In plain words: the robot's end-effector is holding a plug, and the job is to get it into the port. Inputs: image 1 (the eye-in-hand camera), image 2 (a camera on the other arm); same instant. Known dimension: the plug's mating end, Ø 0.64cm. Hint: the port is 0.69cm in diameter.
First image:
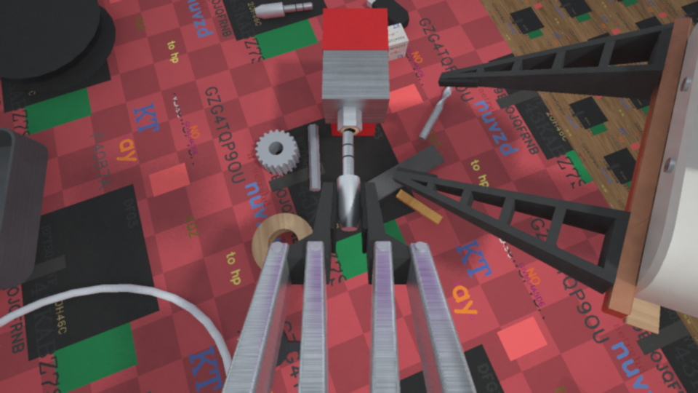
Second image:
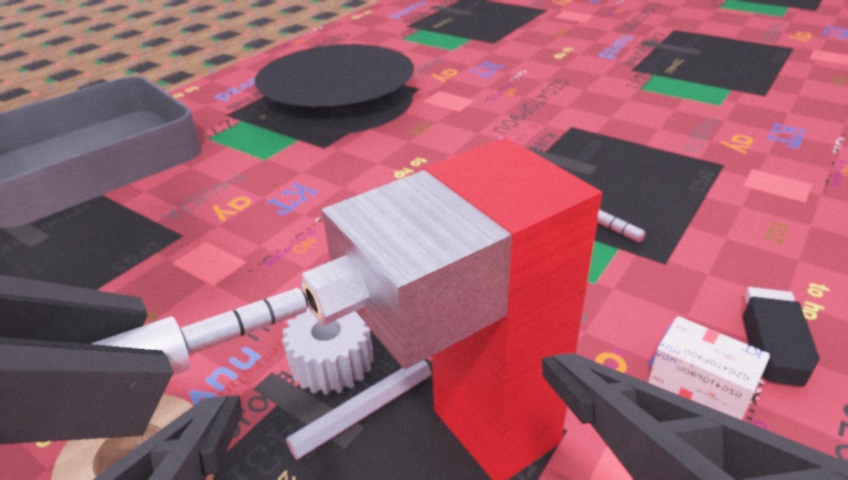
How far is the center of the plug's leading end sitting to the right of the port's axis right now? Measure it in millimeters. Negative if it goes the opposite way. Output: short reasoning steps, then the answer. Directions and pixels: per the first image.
Tip at [347, 132], port at [349, 130]
Gap along the axis ≈ 1.4 mm
Pushed straight in, it lands at [347, 130]
Its miss has a component of 2.0 px to the left
Scale that way ≈ 1.71 px/mm
Offset = 2.0 / 1.71 = 1.2 mm
Answer: -1.2

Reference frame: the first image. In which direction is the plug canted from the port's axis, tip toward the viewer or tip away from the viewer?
away
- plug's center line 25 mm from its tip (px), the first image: [348, 171]
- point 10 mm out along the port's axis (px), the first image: [349, 146]
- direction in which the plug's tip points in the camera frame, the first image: [-0.02, -0.93, 0.37]
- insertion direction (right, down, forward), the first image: [0.00, -0.96, 0.26]
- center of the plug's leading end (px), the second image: [304, 299]
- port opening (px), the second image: [311, 300]
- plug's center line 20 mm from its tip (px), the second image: [224, 327]
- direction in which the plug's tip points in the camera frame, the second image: [0.82, -0.28, 0.50]
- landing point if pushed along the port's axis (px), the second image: [309, 297]
